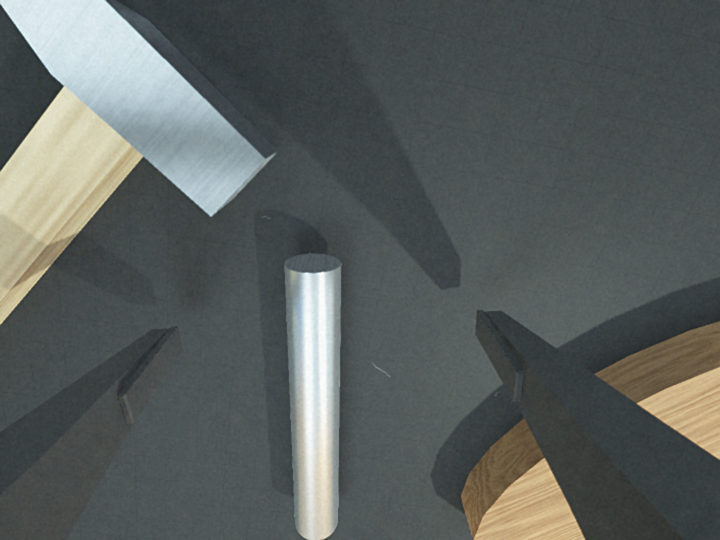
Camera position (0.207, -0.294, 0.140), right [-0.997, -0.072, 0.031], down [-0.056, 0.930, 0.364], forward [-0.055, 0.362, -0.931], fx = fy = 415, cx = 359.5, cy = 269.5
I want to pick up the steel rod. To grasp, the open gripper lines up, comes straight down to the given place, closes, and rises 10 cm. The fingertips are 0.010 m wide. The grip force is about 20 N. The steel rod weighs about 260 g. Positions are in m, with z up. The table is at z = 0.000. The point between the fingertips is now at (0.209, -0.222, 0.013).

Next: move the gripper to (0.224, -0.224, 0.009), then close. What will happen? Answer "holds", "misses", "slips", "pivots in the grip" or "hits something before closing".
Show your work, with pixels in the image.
Open fingertips: (139, 323) and (428, 307)
Their height above the table: 0.009 m
Way in: clear.
The fingers overlap it by 0.010 m from their tips.
Width at the pads: 0.018 m
Once gripped, the pads press on it head-on.
Weight: about 260 g
Center of mass: (315, 408), 0.041 m horizontally from the middle of where it's gripped
The pads can hold that.
Answer: holds
